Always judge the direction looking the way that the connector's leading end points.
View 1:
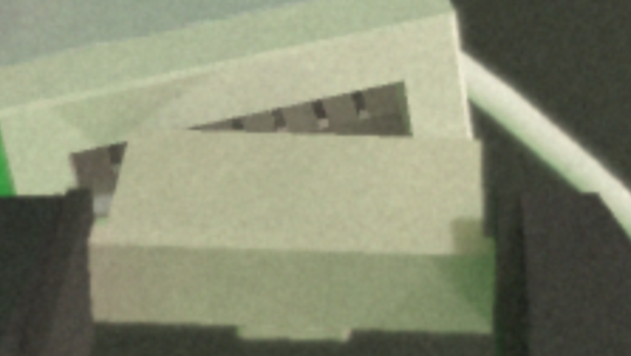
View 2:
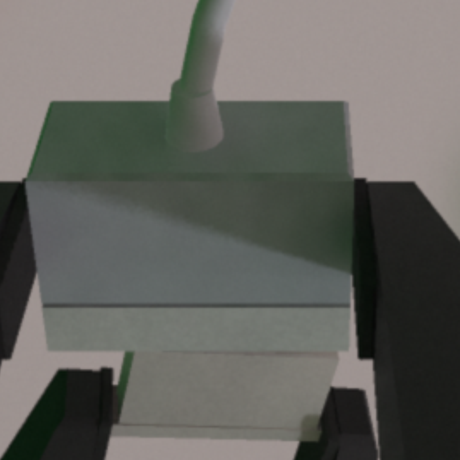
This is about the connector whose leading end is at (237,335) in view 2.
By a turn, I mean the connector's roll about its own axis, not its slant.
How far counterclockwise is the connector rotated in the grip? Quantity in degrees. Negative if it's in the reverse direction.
-2

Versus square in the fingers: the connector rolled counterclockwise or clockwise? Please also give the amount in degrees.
Clockwise, 2°

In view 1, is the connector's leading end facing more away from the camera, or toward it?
Away

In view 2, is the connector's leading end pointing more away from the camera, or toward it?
Toward
